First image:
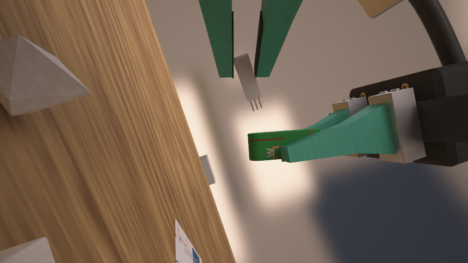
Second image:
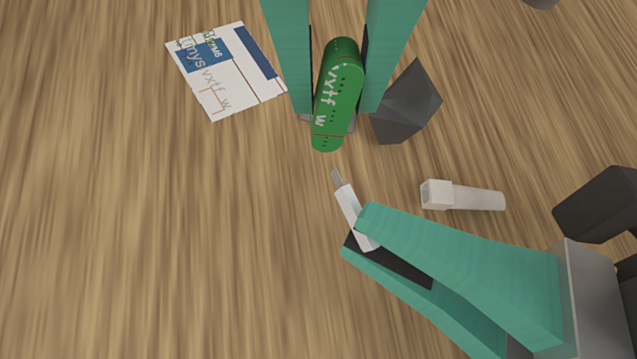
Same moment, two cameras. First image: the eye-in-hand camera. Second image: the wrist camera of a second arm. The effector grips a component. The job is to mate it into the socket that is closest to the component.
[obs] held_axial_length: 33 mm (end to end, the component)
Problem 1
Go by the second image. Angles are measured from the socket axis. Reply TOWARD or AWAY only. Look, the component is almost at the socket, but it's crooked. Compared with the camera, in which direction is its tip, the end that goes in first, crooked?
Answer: TOWARD
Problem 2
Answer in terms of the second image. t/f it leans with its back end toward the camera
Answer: false
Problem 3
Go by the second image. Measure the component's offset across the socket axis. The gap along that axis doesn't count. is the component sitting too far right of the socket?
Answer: yes
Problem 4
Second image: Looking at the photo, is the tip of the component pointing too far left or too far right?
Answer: It's pointing too far left.
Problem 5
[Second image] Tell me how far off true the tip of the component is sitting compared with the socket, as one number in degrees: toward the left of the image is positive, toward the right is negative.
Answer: 21°
